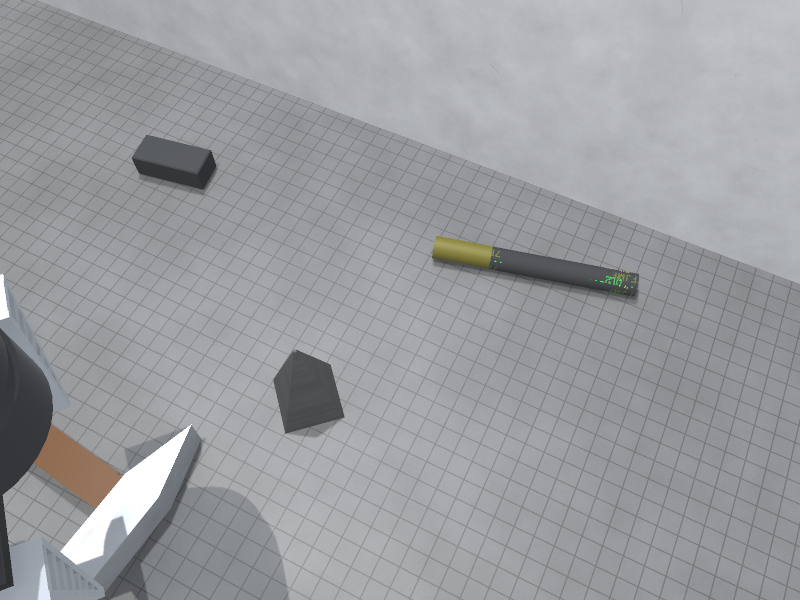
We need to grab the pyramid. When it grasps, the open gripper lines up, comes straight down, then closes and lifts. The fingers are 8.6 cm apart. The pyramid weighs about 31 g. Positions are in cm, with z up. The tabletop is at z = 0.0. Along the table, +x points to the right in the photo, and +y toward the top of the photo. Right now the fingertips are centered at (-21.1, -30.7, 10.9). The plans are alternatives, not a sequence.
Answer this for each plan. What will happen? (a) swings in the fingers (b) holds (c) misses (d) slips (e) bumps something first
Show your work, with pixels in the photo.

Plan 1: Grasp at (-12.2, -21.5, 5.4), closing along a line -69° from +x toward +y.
Open fingertips: (277, 301) and (320, 429)
Their height above the table: 5.4 cm
Way in: clear.
The fingers overlap it by 1.4 cm from their tips.
Width at the pads: 0.9 cm
Once gripped, the pads press on it about 15° from head-on.
Weight: about 31 g
Center of mass: (305, 387), 0.0 cm horizontally from the middle of where it's gripped
The pads can hold that.
Answer: b

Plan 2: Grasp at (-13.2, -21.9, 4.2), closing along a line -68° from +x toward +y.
Open fingertips: (262, 317) and (305, 443)
Their height above the table: 4.2 cm
Way in: clear.
The fingers overlap it by 2.2 cm from their tips.
Width at the pads: 1.5 cm
Once gripped, the pads press on it about 15° from head-on.
Weight: about 31 g
Center of mass: (305, 387), 0.5 cm horizontally from the middle of where it's gripped
The pads can hold that.
Answer: b

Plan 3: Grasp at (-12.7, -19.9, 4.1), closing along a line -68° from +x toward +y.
Open fingertips: (273, 289) and (316, 409)
Their height above the table: 4.1 cm
Way in: clear.
The fingers overlap it by 2.7 cm from their tips.
Width at the pads: 1.5 cm
Once gripped, the pads press on it about 15° from head-on.
Weight: about 31 g
Center of mass: (305, 387), 0.0 cm horizontally from the middle of where it's gripped
The pads can hold that.
Answer: b

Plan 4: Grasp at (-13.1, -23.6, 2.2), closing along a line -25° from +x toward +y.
Open fingertips: (224, 389) and (351, 446)
Their height above the table: 2.2 cm
Way in: clear.
The fingers overlap it by 1.1 cm from their tips.
They meet a corner or a slope.
That's too steep for friction to hold.
Answer: d

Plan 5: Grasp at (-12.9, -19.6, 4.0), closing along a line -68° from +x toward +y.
Open fingertips: (270, 286) and (313, 405)
Their height above the table: 4.0 cm
Way in: clear.
The fingers overlap it by 2.8 cm from their tips.
Width at the pads: 1.5 cm
Once gripped, the pads press on it about 15° from head-on.
Weight: about 31 g
Center of mass: (305, 387), 0.0 cm horizontally from the middle of where it's gripped
The pads can hold that.
Answer: b

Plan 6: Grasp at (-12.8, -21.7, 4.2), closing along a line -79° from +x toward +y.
Open fingertips: (281, 311) and (298, 444)
Their height above the table: 4.2 cm
Way in: clear.
The fingers overlap it by 2.7 cm from their tips.
Width at the pads: 1.6 cm
Once gripped, the pads press on it about 15° from head-on.
Weight: about 31 g
Center of mass: (305, 387), 0.3 cm horizontally from the middle of where it's gripped
The pads can hold that.
Answer: b
